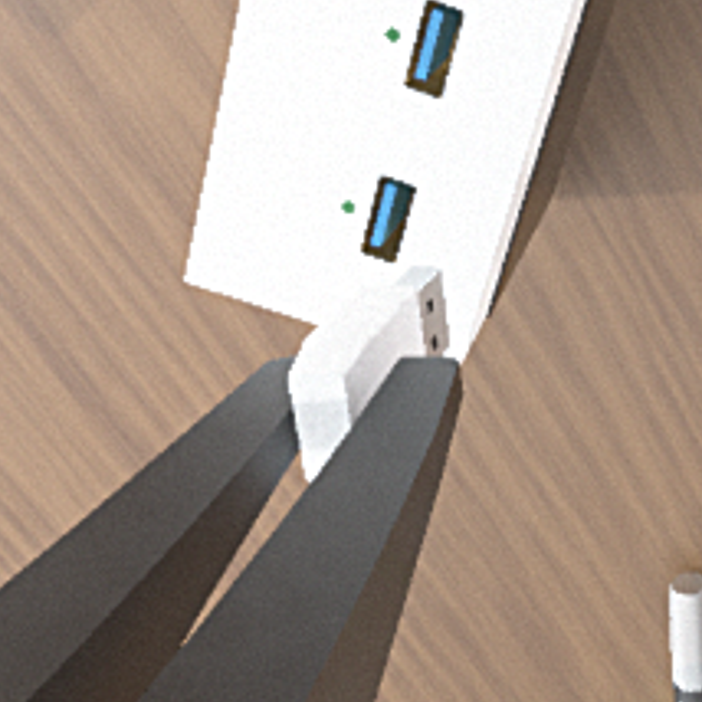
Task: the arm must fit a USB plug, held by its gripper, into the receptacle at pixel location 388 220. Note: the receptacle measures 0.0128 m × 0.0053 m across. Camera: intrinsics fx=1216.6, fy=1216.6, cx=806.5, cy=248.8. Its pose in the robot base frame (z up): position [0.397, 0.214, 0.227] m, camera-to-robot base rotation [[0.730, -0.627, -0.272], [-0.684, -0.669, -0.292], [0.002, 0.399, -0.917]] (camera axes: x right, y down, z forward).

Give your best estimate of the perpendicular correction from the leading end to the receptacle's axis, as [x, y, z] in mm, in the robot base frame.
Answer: [1.5, 11.7, 0.0]

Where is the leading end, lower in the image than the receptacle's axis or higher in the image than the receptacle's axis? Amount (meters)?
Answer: lower, 0.0096 m

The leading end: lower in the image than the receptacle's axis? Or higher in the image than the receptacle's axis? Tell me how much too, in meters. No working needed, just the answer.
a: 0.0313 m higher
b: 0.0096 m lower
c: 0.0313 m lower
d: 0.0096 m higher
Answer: b

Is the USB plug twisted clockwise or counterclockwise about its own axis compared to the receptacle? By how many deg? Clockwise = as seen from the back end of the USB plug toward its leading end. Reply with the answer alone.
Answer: counterclockwise, 21°

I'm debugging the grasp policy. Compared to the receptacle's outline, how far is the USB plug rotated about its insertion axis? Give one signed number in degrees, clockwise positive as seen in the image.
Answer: -21°

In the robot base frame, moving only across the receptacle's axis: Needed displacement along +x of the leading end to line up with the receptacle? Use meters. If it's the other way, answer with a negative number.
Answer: 0.0015

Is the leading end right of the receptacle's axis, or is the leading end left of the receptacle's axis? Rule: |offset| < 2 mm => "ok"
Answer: right

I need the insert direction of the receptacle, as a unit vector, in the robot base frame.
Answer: [0.00, 0.00, -1.00]

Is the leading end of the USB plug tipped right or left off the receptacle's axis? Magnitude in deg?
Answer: right, 4°

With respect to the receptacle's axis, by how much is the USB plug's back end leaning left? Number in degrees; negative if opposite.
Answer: 4

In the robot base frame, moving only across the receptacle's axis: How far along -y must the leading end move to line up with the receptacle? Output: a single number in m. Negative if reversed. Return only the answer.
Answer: -0.0117

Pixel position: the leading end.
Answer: (431,306)

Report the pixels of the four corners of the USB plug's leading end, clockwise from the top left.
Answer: (409,265), (442,266), (452,346), (420,345)

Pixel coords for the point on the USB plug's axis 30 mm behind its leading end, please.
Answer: (336,415)

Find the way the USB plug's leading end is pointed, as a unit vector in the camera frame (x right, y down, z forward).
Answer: [0.07, -0.37, 0.93]

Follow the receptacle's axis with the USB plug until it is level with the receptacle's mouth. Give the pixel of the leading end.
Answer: (446,282)

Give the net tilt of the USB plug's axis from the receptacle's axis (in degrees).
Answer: 5°

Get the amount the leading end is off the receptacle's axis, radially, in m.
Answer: 0.0118 m
